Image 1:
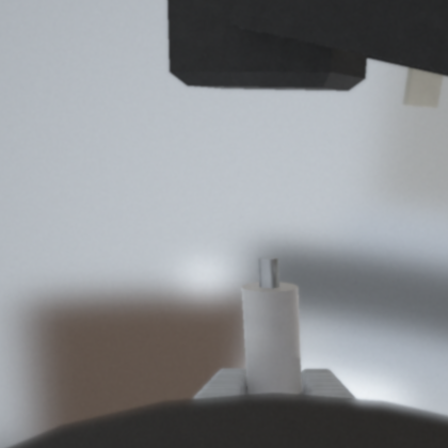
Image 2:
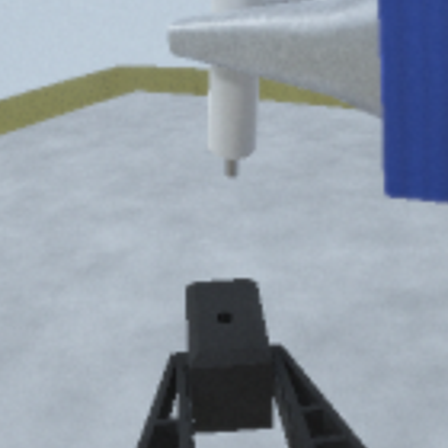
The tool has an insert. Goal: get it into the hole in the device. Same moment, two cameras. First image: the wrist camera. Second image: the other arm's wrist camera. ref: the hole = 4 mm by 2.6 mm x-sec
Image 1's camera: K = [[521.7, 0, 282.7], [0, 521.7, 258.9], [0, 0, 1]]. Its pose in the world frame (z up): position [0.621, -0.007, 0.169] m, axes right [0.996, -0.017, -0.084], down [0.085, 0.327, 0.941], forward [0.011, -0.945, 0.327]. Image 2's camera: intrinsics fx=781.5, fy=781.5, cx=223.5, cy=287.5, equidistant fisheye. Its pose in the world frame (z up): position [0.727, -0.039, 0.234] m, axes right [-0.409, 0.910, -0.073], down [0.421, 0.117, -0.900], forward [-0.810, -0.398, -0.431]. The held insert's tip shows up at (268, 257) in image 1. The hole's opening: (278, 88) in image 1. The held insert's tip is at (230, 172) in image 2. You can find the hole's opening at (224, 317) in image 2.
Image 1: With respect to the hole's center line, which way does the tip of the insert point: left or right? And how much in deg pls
4 deg left
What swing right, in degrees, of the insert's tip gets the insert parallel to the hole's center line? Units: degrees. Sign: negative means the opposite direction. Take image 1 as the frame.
+4
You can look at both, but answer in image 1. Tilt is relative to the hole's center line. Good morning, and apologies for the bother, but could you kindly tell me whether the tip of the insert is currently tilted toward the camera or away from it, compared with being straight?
Away
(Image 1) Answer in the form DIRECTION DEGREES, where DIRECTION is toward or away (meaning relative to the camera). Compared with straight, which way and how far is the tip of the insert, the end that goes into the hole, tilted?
away 7
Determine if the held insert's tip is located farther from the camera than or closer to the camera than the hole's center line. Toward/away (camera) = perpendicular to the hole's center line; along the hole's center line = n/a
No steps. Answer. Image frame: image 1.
Closer
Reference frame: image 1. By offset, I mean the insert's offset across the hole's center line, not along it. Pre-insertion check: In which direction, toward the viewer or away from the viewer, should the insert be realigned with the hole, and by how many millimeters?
Away from the viewer, 2.0 mm
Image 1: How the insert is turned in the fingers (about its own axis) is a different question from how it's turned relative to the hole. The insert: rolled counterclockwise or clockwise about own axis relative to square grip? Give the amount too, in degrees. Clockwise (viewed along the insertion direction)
30 deg counterclockwise
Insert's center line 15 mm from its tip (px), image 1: (272, 343)
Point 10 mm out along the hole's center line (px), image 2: (222, 267)
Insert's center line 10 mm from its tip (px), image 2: (232, 115)
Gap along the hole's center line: 27.1 mm
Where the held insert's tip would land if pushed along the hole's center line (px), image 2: (237, 317)
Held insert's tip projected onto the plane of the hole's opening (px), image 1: (272, 88)
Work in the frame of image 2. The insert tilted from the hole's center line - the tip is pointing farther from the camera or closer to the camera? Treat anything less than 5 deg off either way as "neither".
Farther
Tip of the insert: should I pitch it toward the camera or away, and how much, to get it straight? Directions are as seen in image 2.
Toward, 7°
